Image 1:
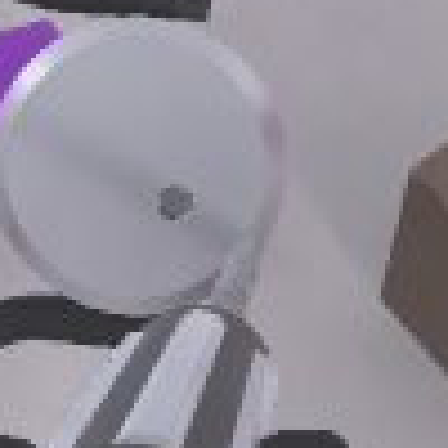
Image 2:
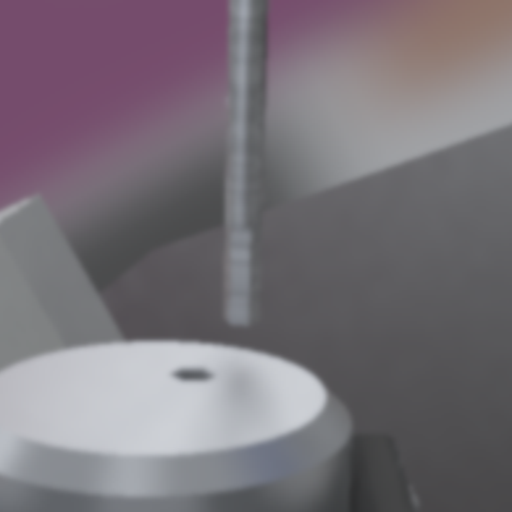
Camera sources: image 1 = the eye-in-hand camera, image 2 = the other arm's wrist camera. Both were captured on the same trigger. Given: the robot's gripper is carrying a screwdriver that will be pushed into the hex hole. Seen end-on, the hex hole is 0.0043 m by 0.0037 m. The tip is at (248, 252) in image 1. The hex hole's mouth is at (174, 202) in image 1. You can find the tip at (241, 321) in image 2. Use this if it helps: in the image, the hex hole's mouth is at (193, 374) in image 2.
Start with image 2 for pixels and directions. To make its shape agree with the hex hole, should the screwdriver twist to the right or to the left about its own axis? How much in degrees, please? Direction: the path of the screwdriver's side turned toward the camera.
Can't tell exactly from this view: somewhere between 9° right and 43° right. I'd look again from closer, or from another side.

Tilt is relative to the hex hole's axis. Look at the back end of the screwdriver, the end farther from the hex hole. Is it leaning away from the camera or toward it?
Toward it

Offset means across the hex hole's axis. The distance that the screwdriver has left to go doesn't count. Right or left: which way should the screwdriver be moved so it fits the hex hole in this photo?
left

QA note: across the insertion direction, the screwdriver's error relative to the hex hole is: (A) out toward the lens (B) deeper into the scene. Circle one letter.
B

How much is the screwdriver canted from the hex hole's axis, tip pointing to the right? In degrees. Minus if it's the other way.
-1
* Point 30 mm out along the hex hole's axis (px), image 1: (162, 226)
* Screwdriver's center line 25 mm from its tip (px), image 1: (237, 279)
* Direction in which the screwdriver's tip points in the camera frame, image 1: [0.10, -0.05, 0.99]
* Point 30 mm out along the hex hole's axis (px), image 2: (194, 46)
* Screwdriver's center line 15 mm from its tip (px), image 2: (245, 174)
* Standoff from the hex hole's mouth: 3 mm
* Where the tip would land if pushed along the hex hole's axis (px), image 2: (241, 346)
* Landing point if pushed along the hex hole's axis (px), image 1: (248, 250)
